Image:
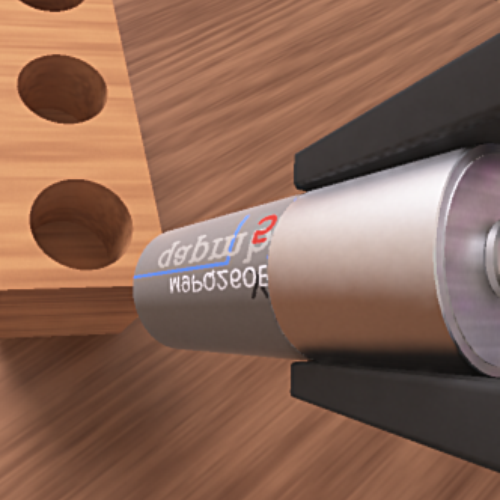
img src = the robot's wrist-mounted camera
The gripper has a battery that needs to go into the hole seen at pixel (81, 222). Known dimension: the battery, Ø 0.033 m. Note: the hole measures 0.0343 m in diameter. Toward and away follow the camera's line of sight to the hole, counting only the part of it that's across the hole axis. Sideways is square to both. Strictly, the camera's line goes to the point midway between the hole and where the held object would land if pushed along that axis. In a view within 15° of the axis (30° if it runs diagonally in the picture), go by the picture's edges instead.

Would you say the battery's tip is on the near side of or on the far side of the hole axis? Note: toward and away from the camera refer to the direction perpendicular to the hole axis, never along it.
Near side
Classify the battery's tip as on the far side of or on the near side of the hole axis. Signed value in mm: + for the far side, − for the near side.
-9.3
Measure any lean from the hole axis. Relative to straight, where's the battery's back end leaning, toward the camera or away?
It's leaning toward the camera.
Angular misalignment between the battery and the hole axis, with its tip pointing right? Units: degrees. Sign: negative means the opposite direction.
-24
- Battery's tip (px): (181, 289)
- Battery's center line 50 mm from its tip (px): (405, 269)
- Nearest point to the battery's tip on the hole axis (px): (92, 198)
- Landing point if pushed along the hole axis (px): (161, 306)
